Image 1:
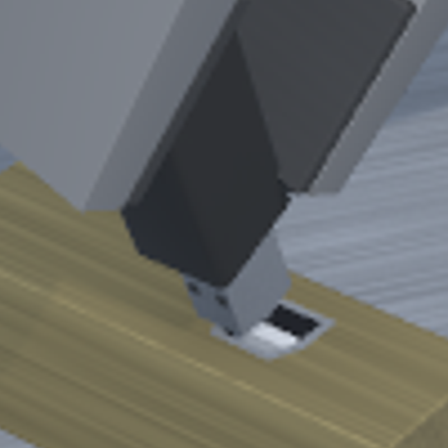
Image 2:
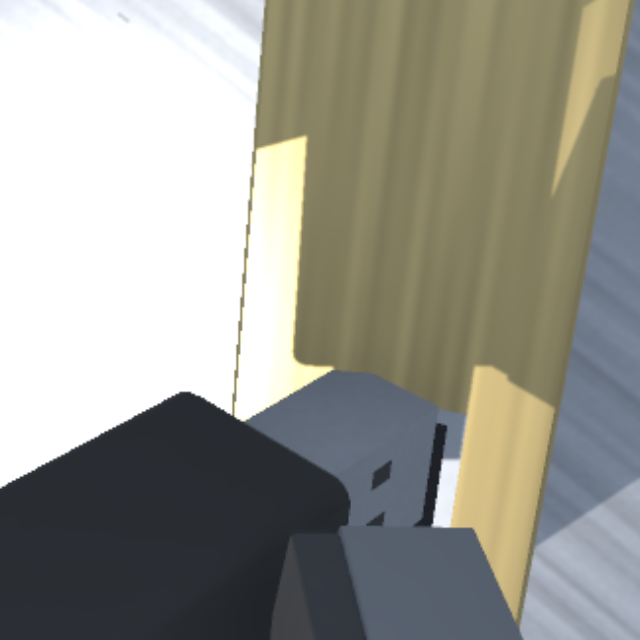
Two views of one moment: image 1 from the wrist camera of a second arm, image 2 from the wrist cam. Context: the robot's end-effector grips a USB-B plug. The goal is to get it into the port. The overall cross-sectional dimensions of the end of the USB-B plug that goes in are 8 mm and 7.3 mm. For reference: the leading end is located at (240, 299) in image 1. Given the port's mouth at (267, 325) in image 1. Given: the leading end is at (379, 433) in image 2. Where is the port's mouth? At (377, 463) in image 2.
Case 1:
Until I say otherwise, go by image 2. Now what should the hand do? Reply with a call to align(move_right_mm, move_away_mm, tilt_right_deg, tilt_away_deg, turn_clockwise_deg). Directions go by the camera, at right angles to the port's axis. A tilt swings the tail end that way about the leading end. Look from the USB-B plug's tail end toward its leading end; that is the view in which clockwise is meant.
align(0.3, 3.4, 25, -2, 0)
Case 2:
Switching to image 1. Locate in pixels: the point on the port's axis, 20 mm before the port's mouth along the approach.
(281, 149)
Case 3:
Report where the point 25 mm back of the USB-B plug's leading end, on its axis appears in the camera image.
(182, 143)
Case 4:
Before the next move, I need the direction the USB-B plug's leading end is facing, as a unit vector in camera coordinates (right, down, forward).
[0.31, 0.40, 0.86]
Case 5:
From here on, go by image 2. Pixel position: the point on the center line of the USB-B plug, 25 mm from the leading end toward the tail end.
(92, 622)
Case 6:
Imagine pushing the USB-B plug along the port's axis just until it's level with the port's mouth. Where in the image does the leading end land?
(383, 418)
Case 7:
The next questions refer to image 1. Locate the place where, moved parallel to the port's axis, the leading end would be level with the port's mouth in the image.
(239, 313)
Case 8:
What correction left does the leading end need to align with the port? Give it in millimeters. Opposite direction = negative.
-2.9
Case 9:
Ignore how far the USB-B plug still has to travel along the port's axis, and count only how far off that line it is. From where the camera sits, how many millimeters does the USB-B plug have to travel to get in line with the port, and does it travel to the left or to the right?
2.9 mm, to the right
